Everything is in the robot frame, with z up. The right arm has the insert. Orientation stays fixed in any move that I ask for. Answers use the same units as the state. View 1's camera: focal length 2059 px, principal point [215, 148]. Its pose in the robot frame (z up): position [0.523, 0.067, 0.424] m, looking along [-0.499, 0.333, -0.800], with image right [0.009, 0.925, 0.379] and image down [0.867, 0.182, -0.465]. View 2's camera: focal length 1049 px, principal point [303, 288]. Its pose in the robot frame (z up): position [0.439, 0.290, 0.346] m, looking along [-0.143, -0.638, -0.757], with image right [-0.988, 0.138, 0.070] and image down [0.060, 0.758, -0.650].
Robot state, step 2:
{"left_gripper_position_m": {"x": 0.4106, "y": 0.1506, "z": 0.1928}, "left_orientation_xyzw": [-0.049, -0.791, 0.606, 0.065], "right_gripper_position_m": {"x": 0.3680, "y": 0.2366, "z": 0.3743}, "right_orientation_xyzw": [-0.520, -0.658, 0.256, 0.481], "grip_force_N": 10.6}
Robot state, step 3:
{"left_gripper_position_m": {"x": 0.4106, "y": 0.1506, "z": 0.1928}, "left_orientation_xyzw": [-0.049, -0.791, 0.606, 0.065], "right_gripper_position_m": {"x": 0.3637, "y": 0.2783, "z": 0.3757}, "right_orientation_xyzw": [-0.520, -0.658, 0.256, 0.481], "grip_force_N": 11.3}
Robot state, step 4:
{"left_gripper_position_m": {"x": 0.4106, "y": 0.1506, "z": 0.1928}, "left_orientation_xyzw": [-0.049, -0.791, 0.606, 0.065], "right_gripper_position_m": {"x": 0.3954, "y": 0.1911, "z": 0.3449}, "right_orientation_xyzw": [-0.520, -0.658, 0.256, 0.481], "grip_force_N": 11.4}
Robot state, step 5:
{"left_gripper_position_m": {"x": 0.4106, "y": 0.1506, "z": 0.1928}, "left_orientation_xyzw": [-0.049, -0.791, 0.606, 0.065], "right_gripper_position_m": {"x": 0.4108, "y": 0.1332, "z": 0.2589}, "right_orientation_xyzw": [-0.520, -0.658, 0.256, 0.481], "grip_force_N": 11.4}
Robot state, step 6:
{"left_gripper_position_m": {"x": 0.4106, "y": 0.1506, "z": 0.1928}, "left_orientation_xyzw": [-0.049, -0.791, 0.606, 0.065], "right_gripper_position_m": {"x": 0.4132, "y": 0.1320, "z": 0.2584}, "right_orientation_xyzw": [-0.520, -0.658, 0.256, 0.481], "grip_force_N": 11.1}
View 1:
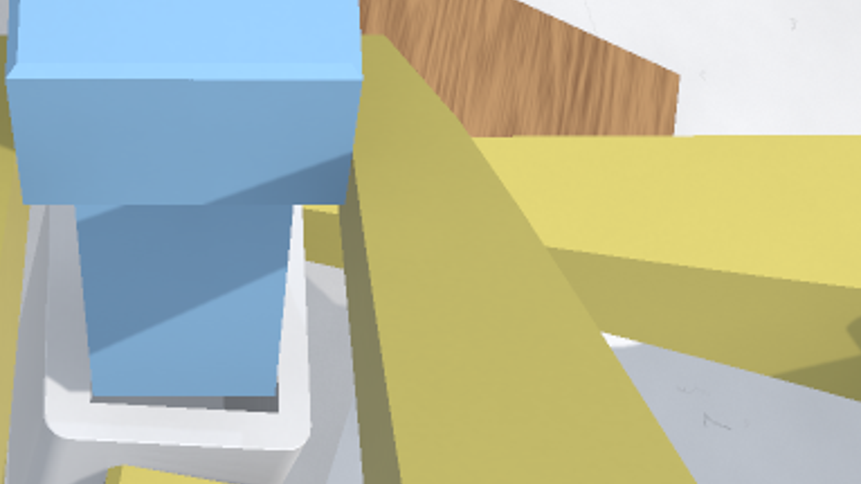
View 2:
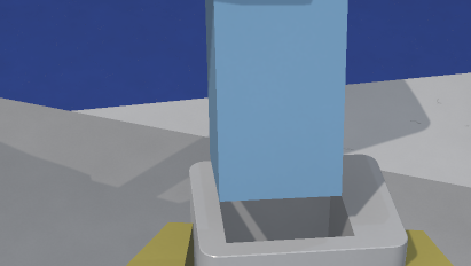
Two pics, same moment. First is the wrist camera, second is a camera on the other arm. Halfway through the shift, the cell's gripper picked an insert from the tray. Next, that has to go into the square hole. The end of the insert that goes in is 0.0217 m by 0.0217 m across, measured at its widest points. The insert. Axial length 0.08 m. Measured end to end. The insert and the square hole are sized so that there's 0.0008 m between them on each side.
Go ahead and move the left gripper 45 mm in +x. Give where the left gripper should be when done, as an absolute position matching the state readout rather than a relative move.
{"x": 0.4556, "y": 0.1506, "z": 0.1928}
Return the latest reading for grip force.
11.1 N
